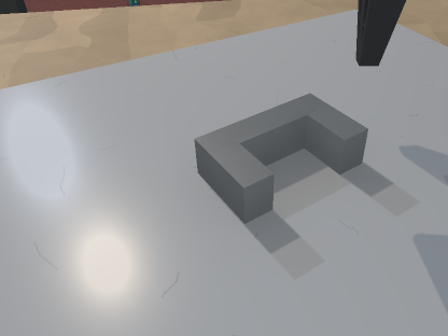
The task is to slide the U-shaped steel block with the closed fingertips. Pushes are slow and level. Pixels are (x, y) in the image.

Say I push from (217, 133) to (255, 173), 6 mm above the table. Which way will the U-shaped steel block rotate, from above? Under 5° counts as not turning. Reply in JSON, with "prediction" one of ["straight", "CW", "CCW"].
{"prediction": "CCW"}
